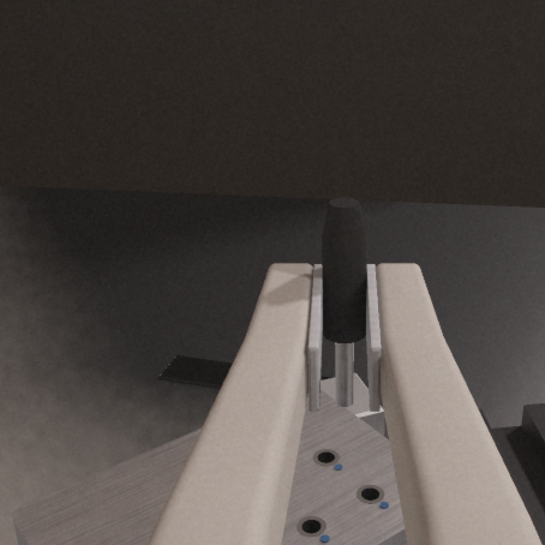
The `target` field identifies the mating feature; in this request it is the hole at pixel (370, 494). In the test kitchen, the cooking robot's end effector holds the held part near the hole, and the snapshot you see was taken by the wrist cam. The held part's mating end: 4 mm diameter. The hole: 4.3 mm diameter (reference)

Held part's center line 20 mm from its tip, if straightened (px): x=344, y=325
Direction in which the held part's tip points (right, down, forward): [0.00, 0.91, 0.42]

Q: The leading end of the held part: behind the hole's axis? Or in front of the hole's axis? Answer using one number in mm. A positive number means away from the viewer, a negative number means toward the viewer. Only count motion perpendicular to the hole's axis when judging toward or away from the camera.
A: 1.9

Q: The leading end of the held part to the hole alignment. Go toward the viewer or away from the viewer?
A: Toward
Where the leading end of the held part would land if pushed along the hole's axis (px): x=344, y=488
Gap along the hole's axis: 23.8 mm
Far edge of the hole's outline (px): x=370, y=487

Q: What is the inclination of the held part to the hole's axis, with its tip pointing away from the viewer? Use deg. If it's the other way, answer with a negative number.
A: -1.6
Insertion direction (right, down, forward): [0.00, 0.90, 0.44]
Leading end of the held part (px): x=344, y=404

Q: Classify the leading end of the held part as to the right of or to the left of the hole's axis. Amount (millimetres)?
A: Left, 6.0 mm
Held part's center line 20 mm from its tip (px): x=344, y=324
